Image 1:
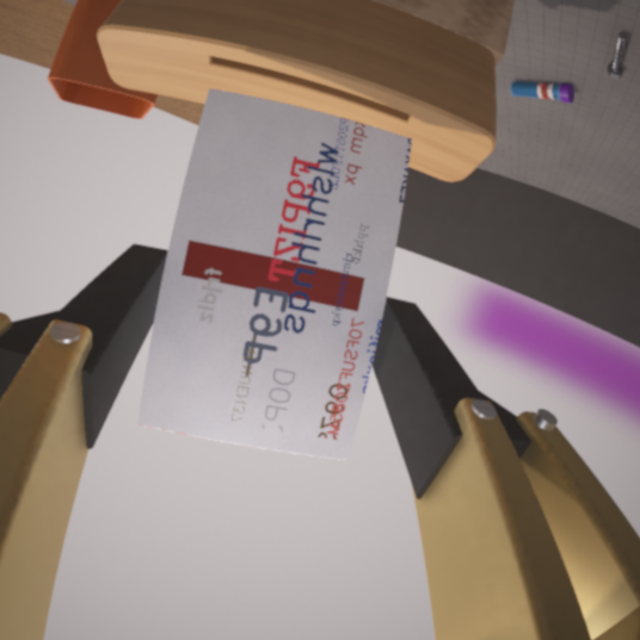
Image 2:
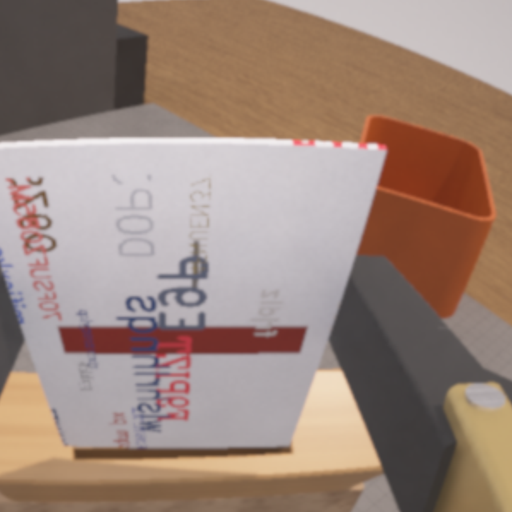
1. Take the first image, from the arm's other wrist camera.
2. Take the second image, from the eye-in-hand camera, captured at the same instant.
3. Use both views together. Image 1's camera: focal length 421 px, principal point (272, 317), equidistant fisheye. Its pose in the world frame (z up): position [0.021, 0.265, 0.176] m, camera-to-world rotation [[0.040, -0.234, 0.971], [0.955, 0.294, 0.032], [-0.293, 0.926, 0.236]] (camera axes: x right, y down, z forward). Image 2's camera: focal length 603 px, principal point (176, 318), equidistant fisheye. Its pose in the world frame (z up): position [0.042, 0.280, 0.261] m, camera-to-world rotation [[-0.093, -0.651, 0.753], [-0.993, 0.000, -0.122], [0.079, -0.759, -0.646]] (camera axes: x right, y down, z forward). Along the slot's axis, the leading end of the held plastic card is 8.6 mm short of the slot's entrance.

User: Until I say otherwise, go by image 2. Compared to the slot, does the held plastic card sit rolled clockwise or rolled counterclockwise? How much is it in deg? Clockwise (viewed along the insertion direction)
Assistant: clockwise, 4°
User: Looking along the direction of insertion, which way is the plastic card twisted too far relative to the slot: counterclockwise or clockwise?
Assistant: clockwise
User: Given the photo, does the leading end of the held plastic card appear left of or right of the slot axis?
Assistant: left
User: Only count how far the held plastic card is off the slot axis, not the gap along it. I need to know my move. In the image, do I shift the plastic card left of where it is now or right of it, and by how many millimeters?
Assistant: Right of it, 3.1 mm
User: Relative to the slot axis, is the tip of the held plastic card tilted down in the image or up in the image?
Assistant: down
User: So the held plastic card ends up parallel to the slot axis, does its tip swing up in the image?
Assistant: yes
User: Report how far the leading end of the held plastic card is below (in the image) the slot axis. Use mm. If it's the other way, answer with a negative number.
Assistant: 0.4
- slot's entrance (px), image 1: (310, 85)
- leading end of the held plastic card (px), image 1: (313, 110)
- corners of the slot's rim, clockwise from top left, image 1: (210, 56), (411, 116), (407, 122), (210, 64)
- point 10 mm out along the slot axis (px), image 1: (300, 111)
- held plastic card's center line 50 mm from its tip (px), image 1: (274, 302)
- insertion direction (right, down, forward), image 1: [0.28, -0.94, 0.20]
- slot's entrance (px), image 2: (184, 452)
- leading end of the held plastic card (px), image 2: (176, 446)
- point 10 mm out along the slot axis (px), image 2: (190, 443)
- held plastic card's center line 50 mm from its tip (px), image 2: (176, 317)
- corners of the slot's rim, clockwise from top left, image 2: (72, 447), (291, 442), (292, 453), (72, 459)
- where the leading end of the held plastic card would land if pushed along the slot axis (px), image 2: (172, 453)
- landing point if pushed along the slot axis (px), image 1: (321, 88)
